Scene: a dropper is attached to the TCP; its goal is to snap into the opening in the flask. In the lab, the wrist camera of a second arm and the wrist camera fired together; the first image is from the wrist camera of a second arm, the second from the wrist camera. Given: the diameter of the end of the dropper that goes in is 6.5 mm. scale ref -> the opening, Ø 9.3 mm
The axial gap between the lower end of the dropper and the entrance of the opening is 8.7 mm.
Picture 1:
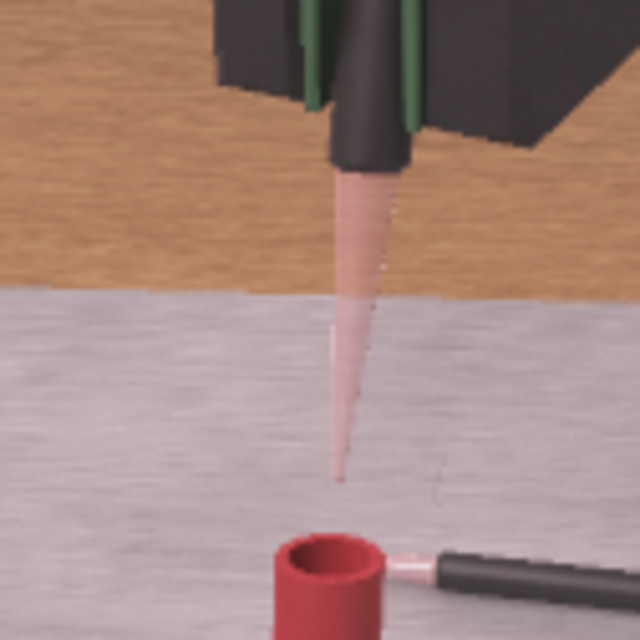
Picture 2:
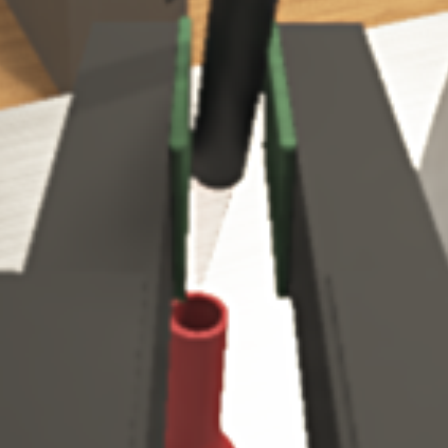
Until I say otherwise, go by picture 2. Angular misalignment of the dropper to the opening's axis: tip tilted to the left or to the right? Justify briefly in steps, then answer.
Tip at [198, 284]
50 mm back along its center line: [229, 94]
If it were straight, that would be at [209, 41]
The difference has a component of 21.3 px to the right
At about 7.11 px/mm, that's 21.3 / 7.11 = 3.0 mm
Its top leans asin(3.0 / 50) = 3° that way, so its tip points to the left
Answer: Left
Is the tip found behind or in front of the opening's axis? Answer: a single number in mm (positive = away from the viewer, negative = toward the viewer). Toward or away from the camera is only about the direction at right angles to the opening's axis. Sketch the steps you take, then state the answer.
Picture 2: tip at [198, 284], opening at [197, 313]
Picture 1: tip at [337, 480], opening at [329, 557]
Let g be the gap along the axis, d the offset away from picture 2's camera, and s the offset to the right in picture 2
s ≈ 0.1 mm
In picture 2 it looks 5.1 mm out along the axis: 0.68 g + 0.73 d = 5.1
In picture 1 it looks 8.3 mm out along the axis: 0.89 g - 0.39 d + 0.23 s = 8.3
Solving: g = 8.8 mm, d = -1.2 mm
Answer: -1.2
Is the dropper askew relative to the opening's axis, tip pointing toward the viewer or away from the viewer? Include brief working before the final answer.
If it were straight, the dropper would be seen about 45° from end-on
It's seen about 32° from end-on
Its top leans 45 - 32 = 13° toward the viewer, so its tip points away from the viewer
Answer: Away
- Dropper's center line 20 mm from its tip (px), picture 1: [355, 294]
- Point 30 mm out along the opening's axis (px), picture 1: [338, 297]
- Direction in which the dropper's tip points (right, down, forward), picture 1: [-0.04, 0.94, 0.34]
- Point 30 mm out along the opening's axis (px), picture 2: [202, 187]
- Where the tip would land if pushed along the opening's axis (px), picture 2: [197, 318]
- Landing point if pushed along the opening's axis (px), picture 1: [335, 552]
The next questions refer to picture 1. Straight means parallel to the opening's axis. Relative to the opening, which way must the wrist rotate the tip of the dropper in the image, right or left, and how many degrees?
Right, 4 degrees
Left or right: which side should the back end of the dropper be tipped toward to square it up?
Left
